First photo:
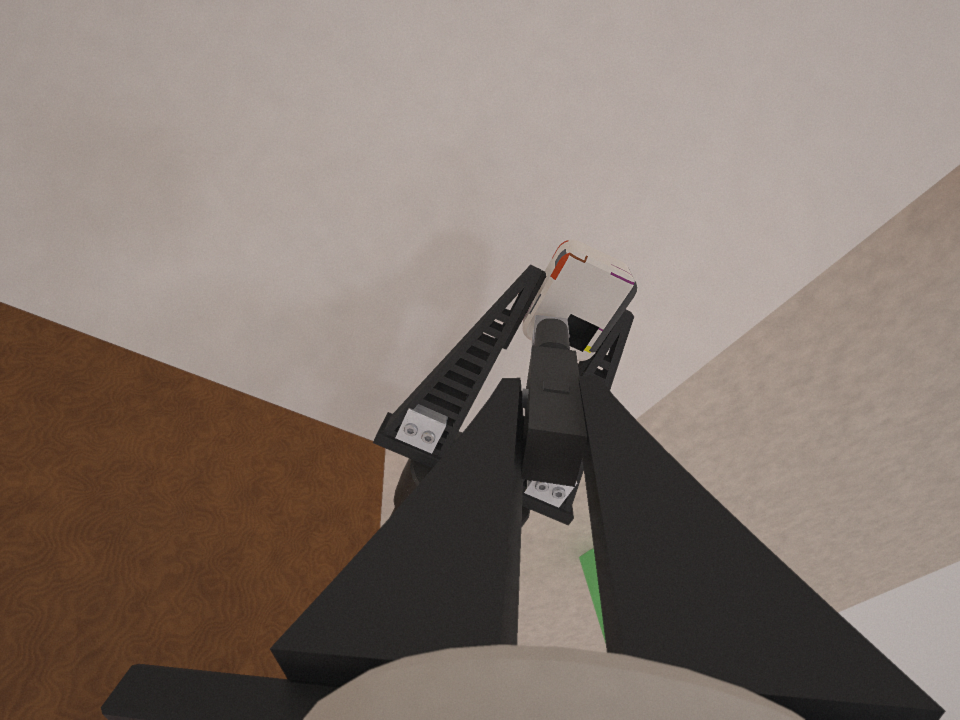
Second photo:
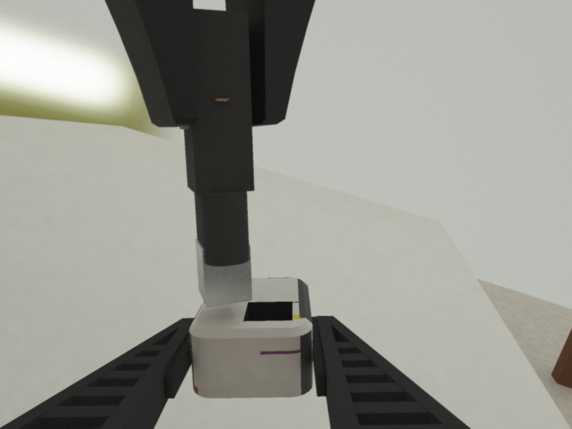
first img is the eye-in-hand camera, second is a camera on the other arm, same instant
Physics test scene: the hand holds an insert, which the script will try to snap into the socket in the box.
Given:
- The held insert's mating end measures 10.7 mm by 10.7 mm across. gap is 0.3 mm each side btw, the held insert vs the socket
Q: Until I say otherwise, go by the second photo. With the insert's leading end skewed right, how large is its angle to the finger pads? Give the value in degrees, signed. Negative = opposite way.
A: 0.7

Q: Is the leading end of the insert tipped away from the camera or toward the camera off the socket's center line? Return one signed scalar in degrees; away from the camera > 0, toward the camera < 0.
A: 0.0

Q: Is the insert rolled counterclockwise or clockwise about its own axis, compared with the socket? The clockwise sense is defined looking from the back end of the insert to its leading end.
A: counterclockwise

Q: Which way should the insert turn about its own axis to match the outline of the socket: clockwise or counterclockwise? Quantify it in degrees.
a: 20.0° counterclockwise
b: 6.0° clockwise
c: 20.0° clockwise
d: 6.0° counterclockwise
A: c

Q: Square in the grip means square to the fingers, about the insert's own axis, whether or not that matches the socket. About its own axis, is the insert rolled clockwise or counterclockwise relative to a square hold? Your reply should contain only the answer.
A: clockwise

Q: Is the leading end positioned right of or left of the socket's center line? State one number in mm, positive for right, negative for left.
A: -10.4

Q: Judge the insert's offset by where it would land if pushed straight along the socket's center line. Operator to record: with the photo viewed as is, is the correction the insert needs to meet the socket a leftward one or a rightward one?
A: Rightward

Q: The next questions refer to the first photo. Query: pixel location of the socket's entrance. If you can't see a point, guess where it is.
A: (576, 333)

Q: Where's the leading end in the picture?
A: (549, 329)

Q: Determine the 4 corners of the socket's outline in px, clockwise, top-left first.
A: (570, 313), (599, 327), (582, 352), (554, 339)

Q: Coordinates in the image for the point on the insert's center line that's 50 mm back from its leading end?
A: (551, 424)

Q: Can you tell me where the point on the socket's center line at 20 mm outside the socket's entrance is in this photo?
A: (581, 363)

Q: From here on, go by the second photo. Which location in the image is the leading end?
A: (224, 296)

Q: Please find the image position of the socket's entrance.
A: (269, 310)

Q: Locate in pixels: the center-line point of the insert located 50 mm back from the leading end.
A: (213, 76)

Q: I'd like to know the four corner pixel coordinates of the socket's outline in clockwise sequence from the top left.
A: (248, 302), (292, 301), (292, 320), (243, 321)

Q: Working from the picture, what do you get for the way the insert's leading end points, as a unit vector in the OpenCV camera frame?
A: [0.02, 0.98, 0.19]

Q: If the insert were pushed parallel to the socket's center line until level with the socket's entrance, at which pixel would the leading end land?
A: (225, 313)

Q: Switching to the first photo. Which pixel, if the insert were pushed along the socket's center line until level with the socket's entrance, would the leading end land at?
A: (548, 324)
